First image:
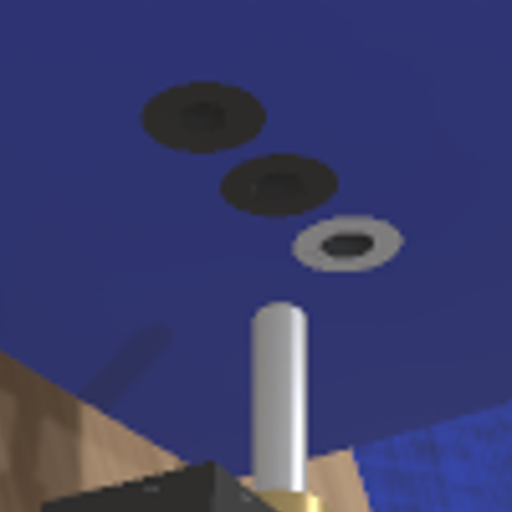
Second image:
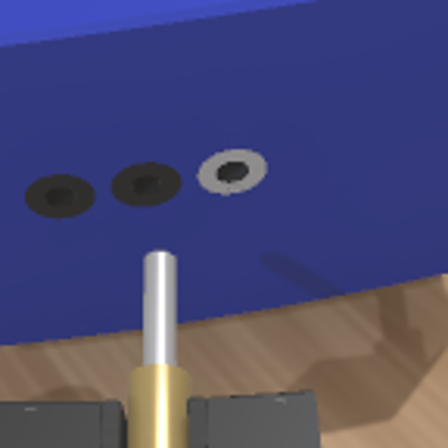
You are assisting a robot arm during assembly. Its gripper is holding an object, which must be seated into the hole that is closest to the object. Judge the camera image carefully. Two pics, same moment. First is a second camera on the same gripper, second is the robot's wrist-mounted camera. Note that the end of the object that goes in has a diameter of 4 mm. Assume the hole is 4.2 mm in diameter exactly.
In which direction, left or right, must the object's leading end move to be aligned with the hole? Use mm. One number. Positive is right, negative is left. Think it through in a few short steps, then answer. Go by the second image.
Tip at (160, 256), hole at (146, 185)
Gap along the axis ≈ 11.4 mm
Pushed straight in, it lands at (150, 189)
Its miss has a component of 3.6 px right
Scale that way ≈ 7.41 px/mm
Offset = 3.6 / 7.41 = 0.5 mm
So: -0.5

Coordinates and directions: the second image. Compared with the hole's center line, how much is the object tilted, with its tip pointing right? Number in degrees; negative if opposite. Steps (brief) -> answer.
Tip at (160, 256)
20 mm back along its center line: (159, 393)
If it were straight, that would be at (181, 391)
The difference has a component of 21.6 px left
At about 8.61 px/mm, that's 21.6 / 8.61 = 2.5 mm
Its tail end leans asin(2.5 / 20) = 7° that way, so its tip points right
So: 7

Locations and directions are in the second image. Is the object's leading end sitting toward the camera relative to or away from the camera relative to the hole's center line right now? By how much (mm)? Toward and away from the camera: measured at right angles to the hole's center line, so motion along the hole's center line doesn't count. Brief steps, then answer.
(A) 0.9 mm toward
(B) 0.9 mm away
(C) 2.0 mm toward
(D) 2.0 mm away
The second image: tip at (160, 256), hole at (146, 185)
The first image: tip at (280, 312), hole at (279, 186)
Let g be the gap along the axis, d the offset away from the second image's camera, and s the offset to the right in the second image
s ≈ 0.5 mm
In the second image it looks 9.4 mm out along the axis: 0.78 g + 0.63 d = 9.4
In the first image it looks -0.6 mm across the axis (right is positive): -0.9 d + 0.44 s = -0.6
Solving: g = 11.3 mm, d = 0.9 mm
So: B

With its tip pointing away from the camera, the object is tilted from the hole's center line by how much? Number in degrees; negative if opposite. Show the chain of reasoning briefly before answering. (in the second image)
Tip at (160, 256)
20 mm back along its center line: (159, 393)
If it were straight, that would be at (181, 391)
The difference has a component of 0.3 px away from the camera
At about 3.84 px/mm, that's 0.3 / 3.84 = 0.1 mm
Its tail end leans asin(0.1 / 20) = 0° that way
So: 0
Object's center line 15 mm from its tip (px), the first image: (280, 477)
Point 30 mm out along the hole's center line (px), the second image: (174, 378)
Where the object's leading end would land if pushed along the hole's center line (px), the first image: (272, 191)

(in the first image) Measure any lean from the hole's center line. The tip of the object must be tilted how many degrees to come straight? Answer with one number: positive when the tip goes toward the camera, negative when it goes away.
+6°

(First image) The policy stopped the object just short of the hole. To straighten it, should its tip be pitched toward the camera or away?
Its tip should be pitched toward the camera.
